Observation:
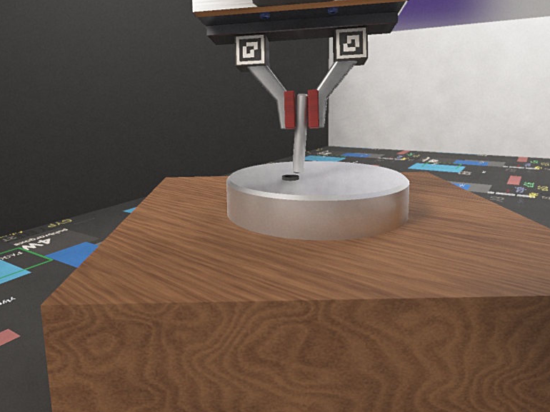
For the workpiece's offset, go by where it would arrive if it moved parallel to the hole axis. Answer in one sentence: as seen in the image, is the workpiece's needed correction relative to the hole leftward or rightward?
Its needed correction is leftward.
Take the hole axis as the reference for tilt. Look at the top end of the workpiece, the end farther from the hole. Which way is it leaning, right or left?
Right
